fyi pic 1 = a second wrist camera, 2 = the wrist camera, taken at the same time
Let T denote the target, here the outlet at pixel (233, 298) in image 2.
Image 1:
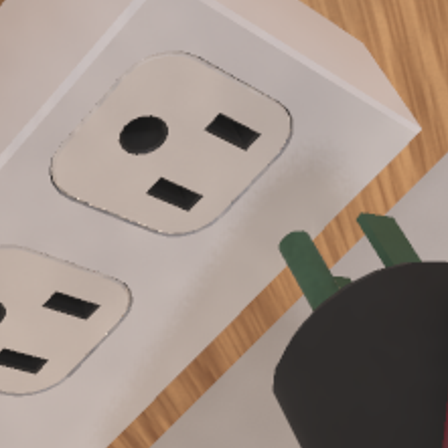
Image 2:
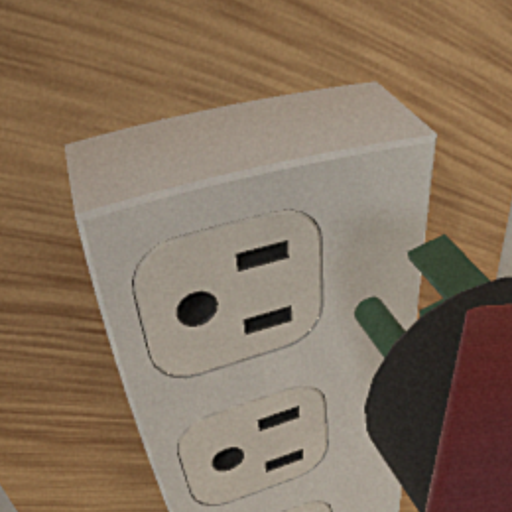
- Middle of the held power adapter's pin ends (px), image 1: [324, 244]
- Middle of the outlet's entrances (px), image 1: [176, 150]
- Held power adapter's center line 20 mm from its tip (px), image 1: [384, 345]
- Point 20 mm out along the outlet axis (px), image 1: [225, 251]
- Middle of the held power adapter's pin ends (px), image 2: [401, 290]
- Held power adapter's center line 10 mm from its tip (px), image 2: [434, 330]
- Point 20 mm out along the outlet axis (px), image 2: [276, 385]
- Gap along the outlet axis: 11 mm
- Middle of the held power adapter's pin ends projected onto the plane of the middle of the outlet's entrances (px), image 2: [371, 251]
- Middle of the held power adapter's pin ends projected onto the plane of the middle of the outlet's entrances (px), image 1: [297, 196]
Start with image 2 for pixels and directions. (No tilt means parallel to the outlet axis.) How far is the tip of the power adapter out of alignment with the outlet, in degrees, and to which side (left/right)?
1.9 degrees, left
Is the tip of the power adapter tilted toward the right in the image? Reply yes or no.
no
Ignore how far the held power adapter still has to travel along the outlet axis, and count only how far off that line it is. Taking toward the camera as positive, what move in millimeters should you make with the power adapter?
7 mm
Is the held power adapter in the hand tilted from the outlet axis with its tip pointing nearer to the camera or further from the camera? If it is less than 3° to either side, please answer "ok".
ok
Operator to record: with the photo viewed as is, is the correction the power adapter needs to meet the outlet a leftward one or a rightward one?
Leftward
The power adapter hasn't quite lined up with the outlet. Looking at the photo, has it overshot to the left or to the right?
It has overshot to the right.
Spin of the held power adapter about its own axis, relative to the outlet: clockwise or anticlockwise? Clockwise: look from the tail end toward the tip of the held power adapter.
Anticlockwise
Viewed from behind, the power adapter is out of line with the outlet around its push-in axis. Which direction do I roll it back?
Clockwise
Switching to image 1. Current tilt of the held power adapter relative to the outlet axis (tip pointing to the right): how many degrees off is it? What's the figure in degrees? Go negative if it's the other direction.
-1.0
